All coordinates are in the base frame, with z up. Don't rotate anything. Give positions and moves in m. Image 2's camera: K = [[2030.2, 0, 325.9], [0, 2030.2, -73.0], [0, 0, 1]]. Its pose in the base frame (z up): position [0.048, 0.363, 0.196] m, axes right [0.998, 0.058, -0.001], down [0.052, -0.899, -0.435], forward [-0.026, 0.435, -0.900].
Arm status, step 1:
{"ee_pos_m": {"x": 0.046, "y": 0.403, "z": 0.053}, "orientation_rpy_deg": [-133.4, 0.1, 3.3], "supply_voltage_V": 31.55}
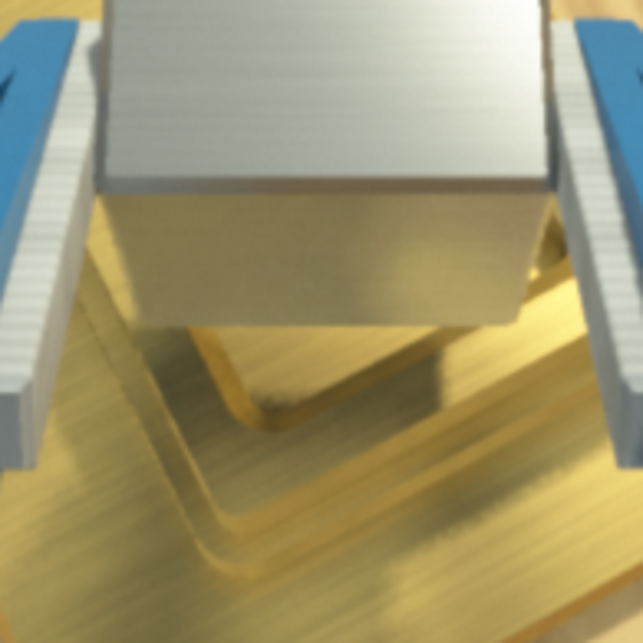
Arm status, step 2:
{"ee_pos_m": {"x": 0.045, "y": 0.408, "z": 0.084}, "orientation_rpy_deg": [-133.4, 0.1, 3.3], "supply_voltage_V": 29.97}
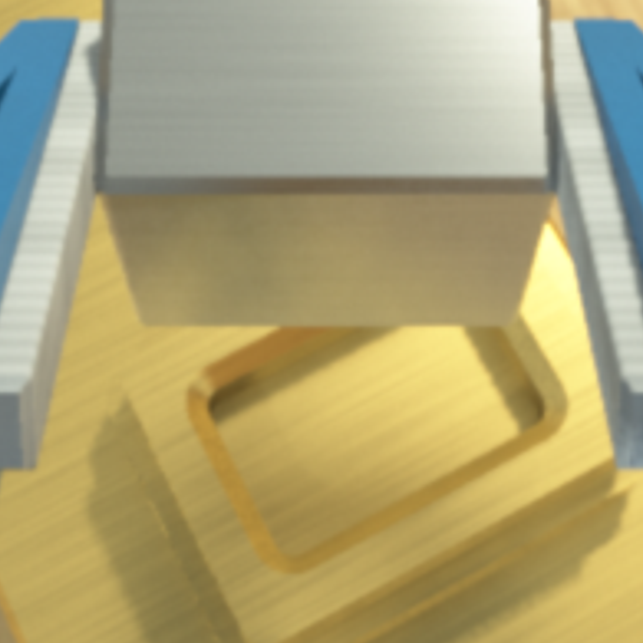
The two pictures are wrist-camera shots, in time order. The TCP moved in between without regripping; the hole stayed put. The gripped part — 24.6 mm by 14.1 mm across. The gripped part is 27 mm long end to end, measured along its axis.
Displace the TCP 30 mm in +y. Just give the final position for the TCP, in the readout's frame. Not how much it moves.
{"x": 0.045, "y": 0.438, "z": 0.084}
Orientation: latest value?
[-133.4, 0.1, 3.3]
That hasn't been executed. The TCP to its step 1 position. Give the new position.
{"x": 0.046, "y": 0.403, "z": 0.053}
